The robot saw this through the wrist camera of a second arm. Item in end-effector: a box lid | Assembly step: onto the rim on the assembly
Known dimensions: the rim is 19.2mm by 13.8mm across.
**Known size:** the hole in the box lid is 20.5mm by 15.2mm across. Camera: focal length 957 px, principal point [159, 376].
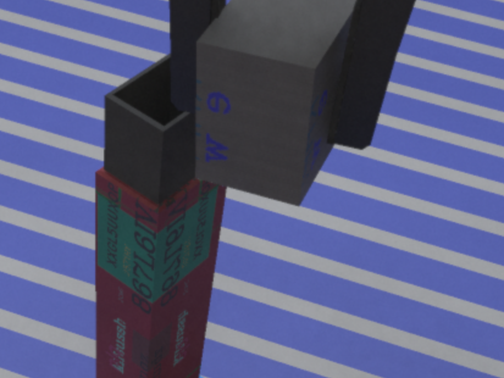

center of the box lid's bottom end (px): [272, 152]
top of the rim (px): [169, 88]
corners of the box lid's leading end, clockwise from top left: [248, 103], [345, 127], [299, 208], [195, 179]
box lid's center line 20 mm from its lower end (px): [281, 44]
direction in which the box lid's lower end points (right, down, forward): [0.02, 0.65, 0.76]
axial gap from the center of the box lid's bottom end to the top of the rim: 1.3 mm
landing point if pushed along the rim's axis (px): [271, 158]
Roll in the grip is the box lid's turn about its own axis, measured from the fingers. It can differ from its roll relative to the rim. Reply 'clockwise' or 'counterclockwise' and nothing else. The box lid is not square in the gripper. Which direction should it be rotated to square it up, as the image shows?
counterclockwise
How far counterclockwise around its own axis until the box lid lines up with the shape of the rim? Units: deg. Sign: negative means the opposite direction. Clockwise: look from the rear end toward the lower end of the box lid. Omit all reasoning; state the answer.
-16
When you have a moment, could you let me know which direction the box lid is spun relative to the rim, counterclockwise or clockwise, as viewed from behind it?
Counterclockwise
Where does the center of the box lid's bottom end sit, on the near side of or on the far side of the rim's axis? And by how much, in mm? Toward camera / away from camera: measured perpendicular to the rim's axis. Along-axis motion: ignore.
near side, 15.5 mm
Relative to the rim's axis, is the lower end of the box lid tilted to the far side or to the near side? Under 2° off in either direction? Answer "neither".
near side
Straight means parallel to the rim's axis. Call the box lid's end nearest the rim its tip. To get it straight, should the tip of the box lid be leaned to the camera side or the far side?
Lean it 3° to the far side.
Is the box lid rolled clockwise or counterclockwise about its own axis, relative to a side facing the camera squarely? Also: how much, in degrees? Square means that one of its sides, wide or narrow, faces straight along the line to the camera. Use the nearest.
clockwise, 18°
